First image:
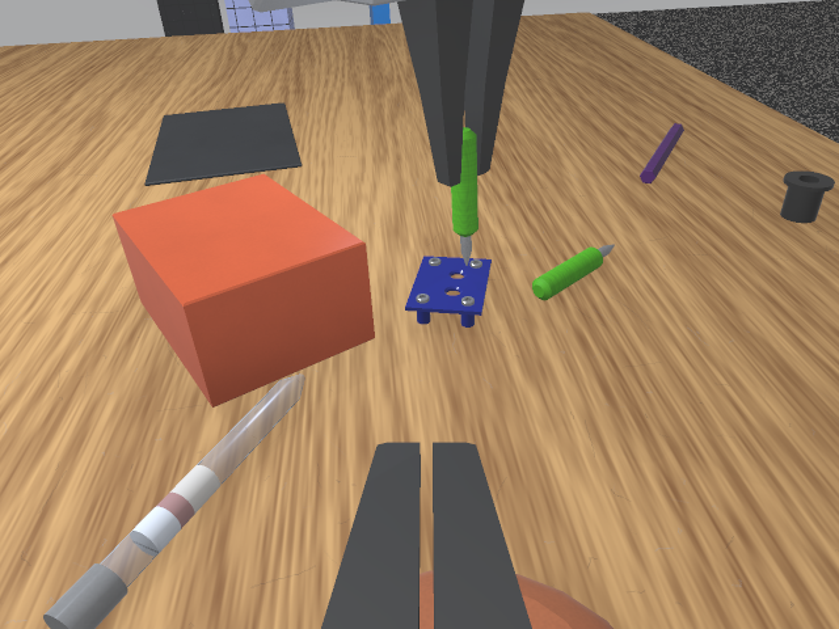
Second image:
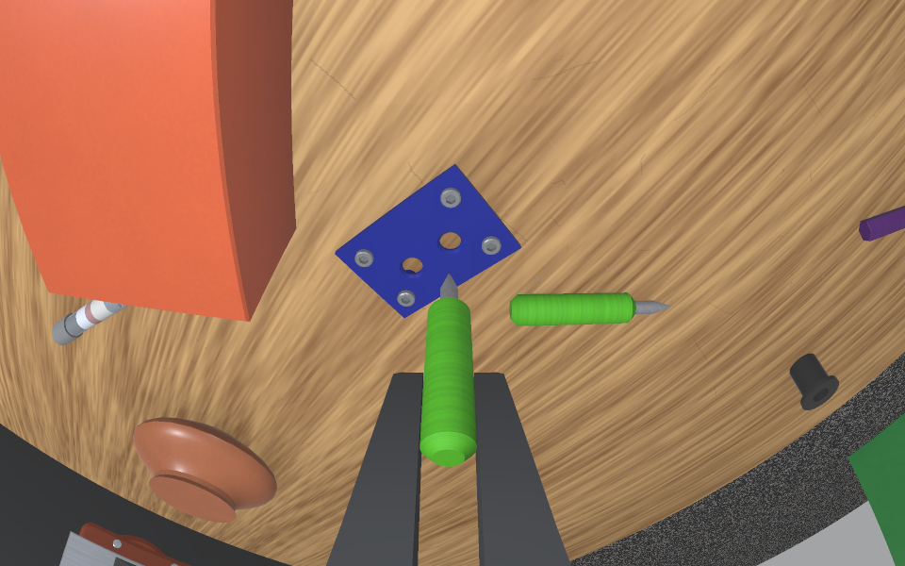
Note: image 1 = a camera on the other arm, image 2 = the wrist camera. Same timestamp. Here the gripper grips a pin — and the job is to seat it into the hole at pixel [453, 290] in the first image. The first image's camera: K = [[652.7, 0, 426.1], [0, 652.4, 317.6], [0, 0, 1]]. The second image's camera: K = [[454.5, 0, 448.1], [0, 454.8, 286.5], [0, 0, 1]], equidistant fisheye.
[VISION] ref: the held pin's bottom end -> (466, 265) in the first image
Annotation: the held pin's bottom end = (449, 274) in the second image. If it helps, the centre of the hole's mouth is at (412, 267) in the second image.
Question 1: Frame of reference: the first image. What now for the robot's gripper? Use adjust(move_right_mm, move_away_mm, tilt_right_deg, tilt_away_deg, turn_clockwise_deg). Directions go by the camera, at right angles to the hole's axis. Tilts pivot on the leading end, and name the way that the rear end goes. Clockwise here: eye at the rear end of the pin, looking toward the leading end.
adjust(-5.1, -8.2, 1, -1, 0)
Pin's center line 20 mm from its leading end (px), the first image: (465, 216)
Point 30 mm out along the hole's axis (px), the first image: (451, 216)
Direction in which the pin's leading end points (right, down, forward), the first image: [0.06, 0.84, 0.54]
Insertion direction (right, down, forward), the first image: [0.04, 0.83, 0.56]
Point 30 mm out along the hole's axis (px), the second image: (403, 352)
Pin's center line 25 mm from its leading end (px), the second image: (448, 346)
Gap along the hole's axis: 0.6 cm
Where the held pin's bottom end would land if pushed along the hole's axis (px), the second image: (449, 260)
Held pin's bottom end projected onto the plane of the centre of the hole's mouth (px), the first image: (466, 279)

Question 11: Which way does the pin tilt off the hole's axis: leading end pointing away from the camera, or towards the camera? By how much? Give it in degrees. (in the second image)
2° away

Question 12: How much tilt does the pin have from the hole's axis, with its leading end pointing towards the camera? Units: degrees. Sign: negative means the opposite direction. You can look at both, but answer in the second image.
-2
